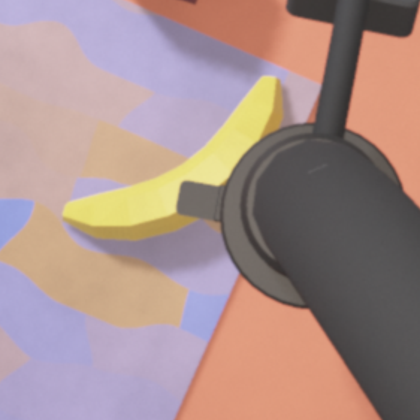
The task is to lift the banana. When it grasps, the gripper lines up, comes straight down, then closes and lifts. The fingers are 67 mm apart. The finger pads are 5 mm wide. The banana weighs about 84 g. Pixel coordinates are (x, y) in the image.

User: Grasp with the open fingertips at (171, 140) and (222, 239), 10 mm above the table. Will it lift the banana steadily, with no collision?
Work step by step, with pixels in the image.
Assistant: Way in: clear.
The fingers overlap it by 19 mm from their tips.
Width at the pads: 33 mm
Once gripped, the pads press on it about 5° from head-on.
Weight: about 84 g
Center of mass: (190, 177), 7 mm horizontally from the middle of where it's gripped
The pads can hold that.
Answer: Yes
